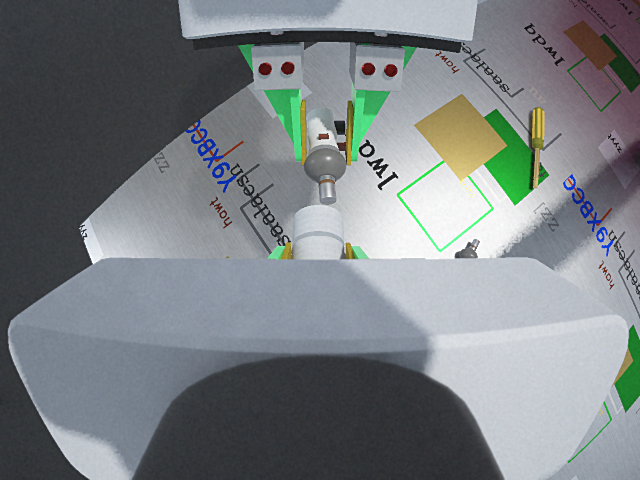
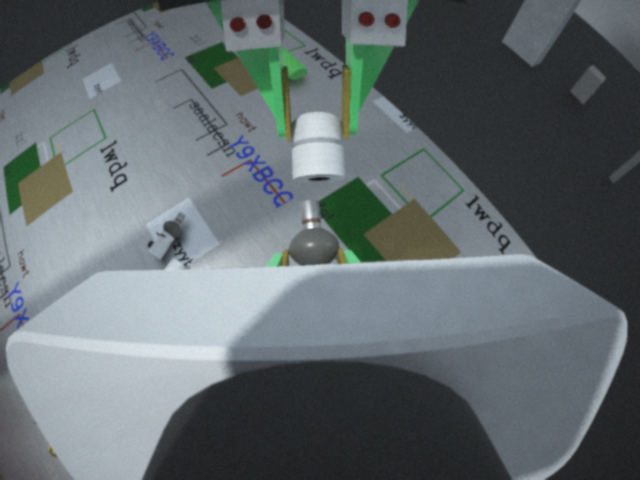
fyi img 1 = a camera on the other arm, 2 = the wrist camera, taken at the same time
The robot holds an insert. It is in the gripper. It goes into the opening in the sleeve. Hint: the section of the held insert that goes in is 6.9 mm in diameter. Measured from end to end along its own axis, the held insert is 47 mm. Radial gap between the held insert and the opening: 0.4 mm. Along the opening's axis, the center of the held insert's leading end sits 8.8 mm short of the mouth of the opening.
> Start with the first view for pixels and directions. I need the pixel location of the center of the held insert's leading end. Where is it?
[328, 200]

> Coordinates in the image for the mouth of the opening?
[318, 220]

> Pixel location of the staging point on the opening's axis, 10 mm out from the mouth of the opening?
[318, 200]

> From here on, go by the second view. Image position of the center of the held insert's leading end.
[309, 202]

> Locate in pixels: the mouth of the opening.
[319, 179]

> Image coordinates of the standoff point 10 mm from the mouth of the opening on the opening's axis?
[320, 205]

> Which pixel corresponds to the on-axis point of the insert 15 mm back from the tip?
[313, 242]

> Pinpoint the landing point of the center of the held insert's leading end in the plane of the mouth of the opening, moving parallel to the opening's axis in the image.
[308, 178]

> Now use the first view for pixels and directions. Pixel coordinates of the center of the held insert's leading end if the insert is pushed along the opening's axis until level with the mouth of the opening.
[328, 218]

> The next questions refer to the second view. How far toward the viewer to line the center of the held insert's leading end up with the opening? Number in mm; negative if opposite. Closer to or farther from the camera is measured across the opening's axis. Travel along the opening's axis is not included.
-1.1

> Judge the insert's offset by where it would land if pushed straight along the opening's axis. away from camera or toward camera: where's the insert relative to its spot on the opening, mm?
toward camera, 1.1 mm

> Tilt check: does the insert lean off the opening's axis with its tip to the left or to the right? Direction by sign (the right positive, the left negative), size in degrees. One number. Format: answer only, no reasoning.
-4

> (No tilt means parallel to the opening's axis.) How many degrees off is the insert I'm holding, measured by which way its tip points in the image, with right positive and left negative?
-4°

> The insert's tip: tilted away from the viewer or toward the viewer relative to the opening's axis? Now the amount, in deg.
away, 9°

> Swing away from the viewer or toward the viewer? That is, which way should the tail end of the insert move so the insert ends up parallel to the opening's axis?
away

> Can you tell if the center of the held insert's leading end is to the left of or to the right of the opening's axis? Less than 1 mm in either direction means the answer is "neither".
left

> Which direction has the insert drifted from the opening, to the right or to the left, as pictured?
It has drifted to the left.

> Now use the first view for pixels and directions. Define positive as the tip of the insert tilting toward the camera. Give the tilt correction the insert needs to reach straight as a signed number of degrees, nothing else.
9

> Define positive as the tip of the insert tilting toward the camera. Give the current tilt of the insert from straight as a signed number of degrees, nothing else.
-9
